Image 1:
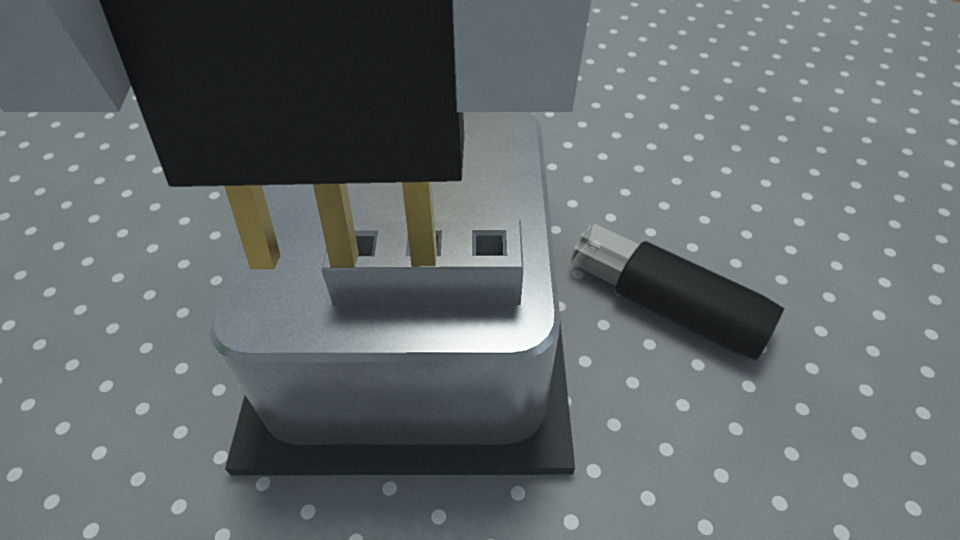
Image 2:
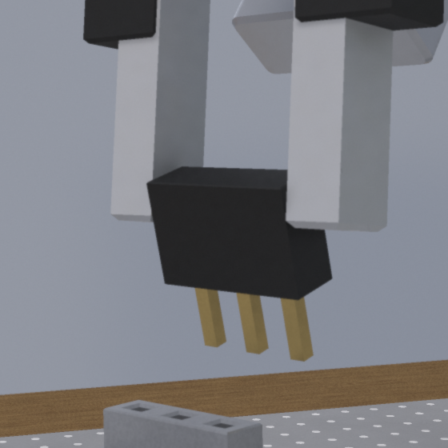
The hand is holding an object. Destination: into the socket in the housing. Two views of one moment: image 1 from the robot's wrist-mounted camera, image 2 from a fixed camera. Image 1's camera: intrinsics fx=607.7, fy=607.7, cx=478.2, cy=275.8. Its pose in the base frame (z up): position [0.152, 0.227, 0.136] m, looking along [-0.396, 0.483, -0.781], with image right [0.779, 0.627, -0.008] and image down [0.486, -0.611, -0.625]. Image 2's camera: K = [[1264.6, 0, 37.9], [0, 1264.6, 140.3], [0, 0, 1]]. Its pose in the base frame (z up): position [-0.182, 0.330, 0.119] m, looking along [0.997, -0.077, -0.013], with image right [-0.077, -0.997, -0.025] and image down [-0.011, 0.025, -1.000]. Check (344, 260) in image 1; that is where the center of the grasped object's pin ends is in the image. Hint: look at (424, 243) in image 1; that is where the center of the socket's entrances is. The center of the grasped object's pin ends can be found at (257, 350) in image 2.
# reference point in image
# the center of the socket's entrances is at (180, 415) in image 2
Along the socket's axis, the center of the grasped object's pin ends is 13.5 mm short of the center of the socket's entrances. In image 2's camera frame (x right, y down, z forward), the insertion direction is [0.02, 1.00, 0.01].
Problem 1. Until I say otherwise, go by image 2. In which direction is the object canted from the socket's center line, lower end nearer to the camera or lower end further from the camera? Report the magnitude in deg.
Further, 12°

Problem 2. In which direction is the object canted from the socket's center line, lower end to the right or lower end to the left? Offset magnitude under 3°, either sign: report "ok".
Right

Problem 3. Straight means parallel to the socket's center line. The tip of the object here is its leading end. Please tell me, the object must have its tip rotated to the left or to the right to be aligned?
To the left.

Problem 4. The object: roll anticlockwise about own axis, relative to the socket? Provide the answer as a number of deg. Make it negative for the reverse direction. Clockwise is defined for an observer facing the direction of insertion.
0

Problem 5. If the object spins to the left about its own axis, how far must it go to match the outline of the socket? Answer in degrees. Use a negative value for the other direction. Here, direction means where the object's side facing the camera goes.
0

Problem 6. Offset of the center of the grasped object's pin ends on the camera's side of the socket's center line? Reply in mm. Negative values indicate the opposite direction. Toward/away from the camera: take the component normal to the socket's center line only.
-5.9

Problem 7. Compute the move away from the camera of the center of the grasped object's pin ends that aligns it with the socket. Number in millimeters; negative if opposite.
-5.9

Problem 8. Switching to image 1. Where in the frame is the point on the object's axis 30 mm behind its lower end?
(305, 59)

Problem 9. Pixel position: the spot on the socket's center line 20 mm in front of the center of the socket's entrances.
(414, 158)

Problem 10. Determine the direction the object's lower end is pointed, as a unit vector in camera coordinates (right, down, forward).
[0.02, 0.80, 0.60]

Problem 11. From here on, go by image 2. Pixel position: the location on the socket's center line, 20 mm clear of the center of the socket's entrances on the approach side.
(178, 326)

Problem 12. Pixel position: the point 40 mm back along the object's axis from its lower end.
(228, 181)

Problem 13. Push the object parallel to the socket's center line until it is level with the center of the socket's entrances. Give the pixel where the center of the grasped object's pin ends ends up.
(258, 409)

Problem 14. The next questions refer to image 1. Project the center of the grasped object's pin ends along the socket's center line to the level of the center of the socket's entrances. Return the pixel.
(359, 312)

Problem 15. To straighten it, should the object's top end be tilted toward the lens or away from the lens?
Toward the lens, 14 degrees.

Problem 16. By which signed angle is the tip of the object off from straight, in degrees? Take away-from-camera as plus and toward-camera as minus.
-14°

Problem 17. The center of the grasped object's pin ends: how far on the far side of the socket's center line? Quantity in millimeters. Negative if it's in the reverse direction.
-12.9

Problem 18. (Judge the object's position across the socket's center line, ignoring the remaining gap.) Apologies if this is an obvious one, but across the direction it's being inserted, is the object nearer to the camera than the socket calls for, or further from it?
nearer
